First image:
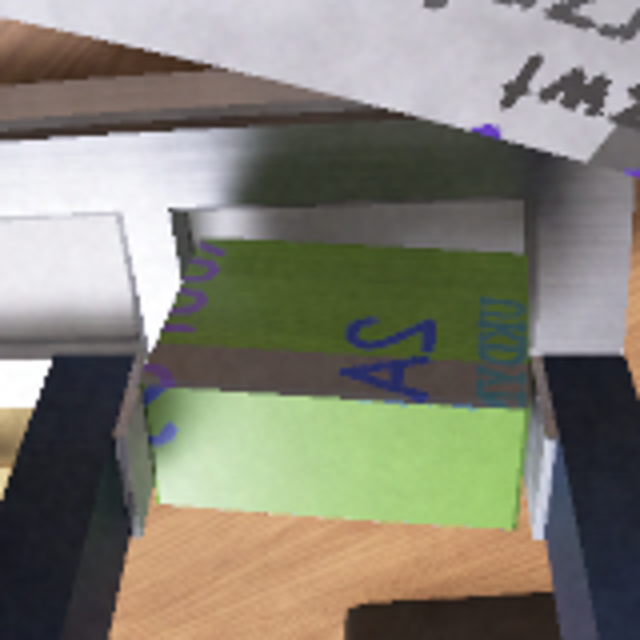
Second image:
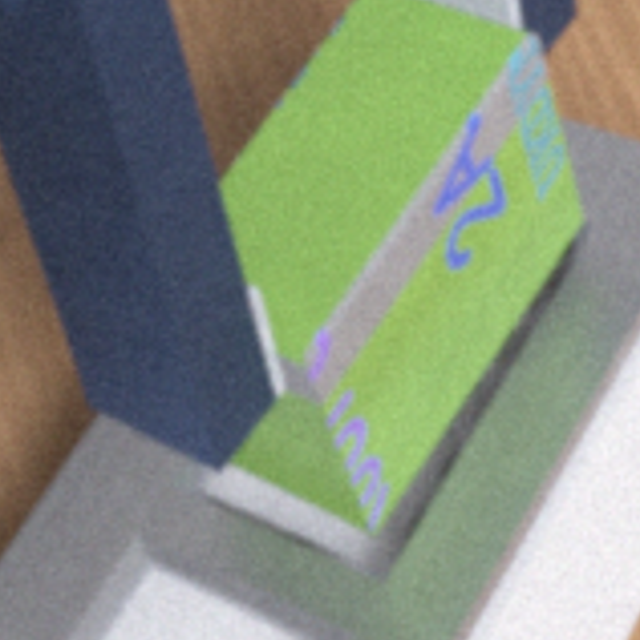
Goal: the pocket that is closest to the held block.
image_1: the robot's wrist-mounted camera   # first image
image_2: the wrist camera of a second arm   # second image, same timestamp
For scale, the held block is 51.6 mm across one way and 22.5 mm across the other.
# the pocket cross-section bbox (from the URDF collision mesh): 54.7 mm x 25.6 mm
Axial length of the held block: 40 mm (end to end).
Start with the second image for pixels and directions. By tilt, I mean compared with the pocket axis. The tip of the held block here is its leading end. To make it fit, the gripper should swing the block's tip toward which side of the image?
Left
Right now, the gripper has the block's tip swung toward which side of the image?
Right
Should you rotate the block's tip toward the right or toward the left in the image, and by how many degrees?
Toward the left, 3°
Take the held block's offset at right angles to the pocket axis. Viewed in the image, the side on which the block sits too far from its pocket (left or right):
Right
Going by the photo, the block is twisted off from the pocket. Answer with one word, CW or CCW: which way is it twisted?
CW
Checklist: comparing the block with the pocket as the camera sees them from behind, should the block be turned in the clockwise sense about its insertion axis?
No
